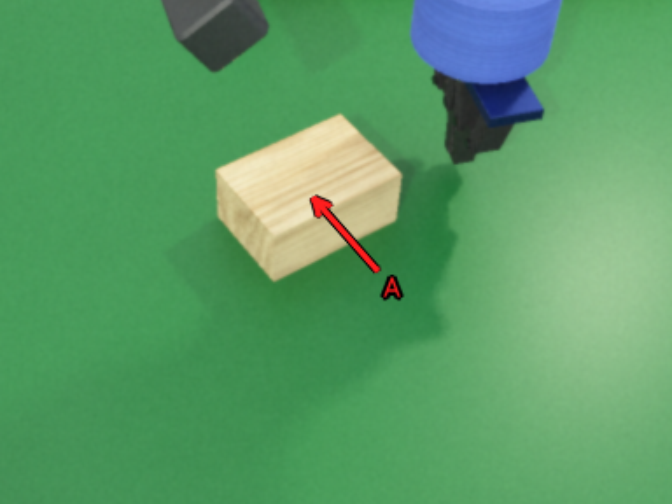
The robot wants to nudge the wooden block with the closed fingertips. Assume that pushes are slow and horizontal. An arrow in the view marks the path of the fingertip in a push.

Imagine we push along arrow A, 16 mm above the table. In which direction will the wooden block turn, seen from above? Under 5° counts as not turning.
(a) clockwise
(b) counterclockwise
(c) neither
c
